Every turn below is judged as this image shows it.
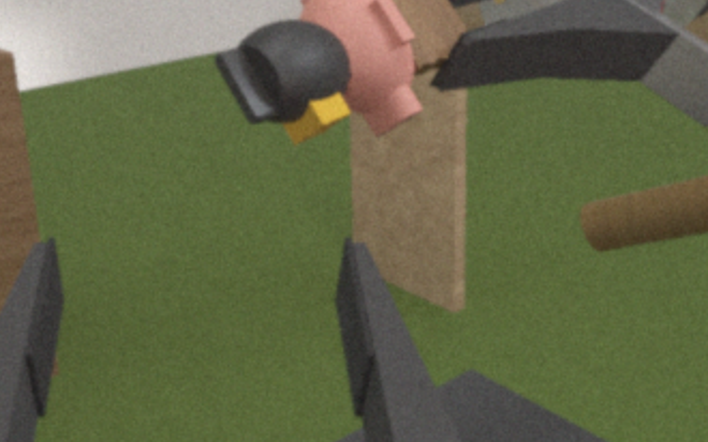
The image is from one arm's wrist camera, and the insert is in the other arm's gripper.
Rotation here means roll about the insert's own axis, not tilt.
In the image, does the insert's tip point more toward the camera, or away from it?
Toward
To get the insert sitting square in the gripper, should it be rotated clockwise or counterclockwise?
Counterclockwise
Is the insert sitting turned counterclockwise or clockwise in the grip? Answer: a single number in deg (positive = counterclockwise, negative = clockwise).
-21
